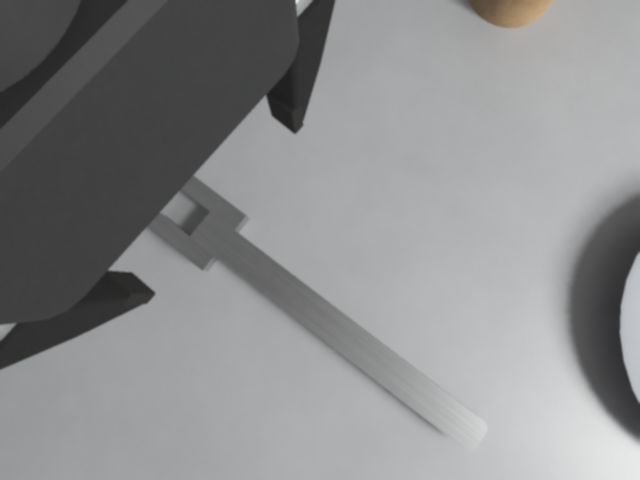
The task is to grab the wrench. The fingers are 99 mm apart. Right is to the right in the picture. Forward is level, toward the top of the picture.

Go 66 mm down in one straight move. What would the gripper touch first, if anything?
The table
